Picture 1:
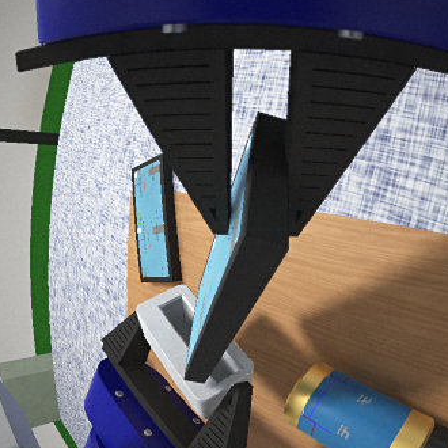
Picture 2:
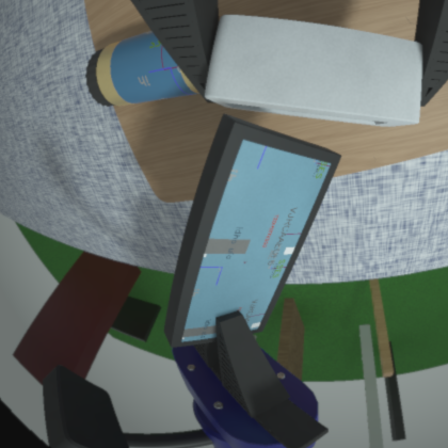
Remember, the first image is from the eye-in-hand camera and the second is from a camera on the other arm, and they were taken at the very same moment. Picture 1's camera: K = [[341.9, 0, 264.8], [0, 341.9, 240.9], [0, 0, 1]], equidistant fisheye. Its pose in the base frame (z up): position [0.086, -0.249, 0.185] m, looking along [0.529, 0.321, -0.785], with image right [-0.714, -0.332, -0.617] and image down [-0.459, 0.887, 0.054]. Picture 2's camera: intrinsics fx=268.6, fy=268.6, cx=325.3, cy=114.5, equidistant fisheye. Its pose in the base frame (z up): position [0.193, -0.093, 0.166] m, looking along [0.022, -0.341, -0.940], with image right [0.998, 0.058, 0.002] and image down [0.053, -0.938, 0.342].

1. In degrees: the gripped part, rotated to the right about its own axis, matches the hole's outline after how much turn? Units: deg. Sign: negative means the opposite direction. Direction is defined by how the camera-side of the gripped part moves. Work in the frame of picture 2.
-40.3

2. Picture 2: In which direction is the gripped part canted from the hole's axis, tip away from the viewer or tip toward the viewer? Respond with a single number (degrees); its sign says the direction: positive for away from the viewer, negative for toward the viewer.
-4.6

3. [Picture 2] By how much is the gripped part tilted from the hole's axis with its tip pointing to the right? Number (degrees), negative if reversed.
+15.8

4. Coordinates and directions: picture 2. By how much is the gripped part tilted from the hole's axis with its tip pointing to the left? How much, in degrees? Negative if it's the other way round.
-15.8

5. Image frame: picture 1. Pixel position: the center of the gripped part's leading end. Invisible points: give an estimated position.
(200, 332)

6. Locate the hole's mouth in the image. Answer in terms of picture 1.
(197, 335)

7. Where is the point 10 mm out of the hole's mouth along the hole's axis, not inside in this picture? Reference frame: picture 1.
(196, 325)

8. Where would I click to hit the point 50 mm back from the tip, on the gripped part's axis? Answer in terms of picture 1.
(219, 285)

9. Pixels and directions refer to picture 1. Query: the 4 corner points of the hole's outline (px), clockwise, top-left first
(160, 306), (181, 295), (240, 367), (217, 382)

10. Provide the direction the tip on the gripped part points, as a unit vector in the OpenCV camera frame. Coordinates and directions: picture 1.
[-0.31, 0.61, 0.73]

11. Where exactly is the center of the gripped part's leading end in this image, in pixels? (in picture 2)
(290, 137)

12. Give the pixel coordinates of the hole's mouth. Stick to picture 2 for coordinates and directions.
(305, 114)

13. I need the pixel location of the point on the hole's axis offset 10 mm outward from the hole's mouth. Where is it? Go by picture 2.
(302, 139)

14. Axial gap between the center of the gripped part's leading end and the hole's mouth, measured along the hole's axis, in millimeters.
9.6 mm

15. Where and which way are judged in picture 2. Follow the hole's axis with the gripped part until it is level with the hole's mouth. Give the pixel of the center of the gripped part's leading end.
(293, 113)

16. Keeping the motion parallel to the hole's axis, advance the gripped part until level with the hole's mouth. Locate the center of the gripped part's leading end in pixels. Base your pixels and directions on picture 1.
(202, 342)

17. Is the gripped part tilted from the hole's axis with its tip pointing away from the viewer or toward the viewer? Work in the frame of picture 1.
away

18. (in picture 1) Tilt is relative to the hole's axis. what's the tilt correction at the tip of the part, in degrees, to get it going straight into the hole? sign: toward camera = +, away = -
+12.0°
